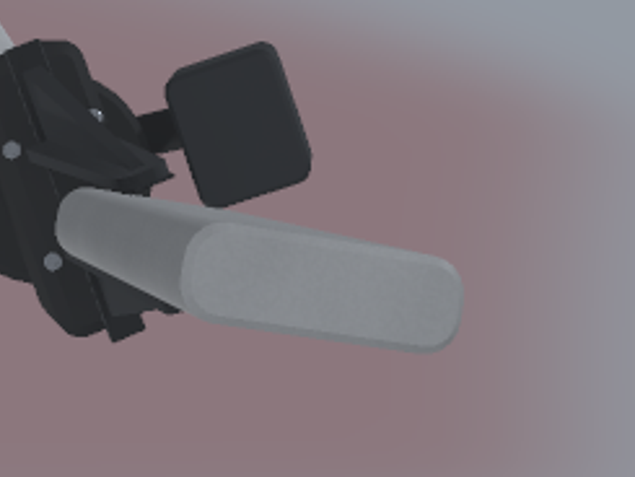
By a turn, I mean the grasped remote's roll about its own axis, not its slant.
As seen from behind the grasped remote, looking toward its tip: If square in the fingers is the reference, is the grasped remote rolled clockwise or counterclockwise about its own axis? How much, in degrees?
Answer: Counterclockwise, 31°
